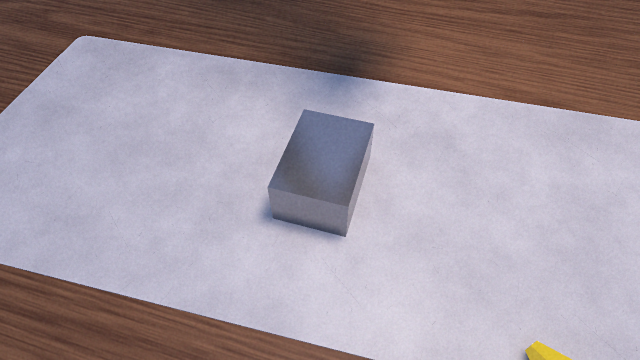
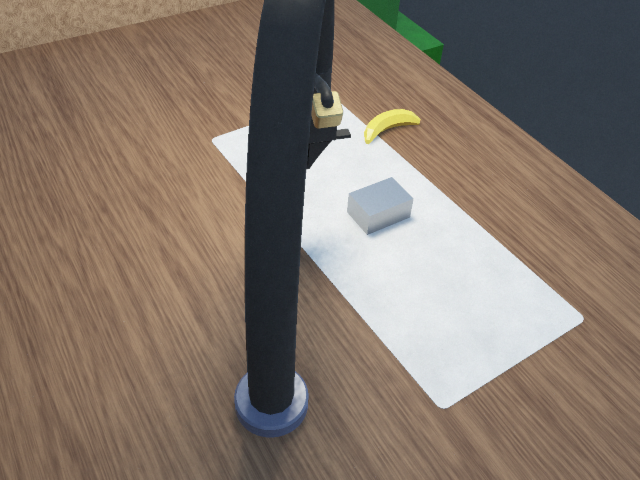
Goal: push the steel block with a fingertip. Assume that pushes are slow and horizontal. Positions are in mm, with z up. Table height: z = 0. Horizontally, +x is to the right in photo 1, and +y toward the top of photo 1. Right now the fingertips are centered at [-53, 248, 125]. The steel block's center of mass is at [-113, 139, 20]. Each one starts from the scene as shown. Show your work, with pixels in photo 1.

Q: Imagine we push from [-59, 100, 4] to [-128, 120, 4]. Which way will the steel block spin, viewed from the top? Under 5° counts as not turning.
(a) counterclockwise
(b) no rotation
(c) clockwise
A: Center of mass: [324, 170]
Path: [394, 223] to [305, 201]
Looking along the push, its line passes 22 mm left of the center of mass.
Pushing on the left turns it clockwise.
Answer: c

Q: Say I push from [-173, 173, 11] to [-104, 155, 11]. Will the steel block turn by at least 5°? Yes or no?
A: Center of mass: [324, 170]
Path: [253, 146] to [334, 162]
Looking along the push, its line passes 17 mm left of the center of mass.
Pushing on the left turns it clockwise.
Answer: Yes

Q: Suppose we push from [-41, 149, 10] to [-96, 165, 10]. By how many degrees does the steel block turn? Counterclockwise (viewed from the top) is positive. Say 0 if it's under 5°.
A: Center of mass: [324, 170]
Path: [410, 169] to [343, 154]
Looking along the push, its line passes 30 mm right of the center of mass.
Pushing on the right turns it counterclockwise.
Answer: 23
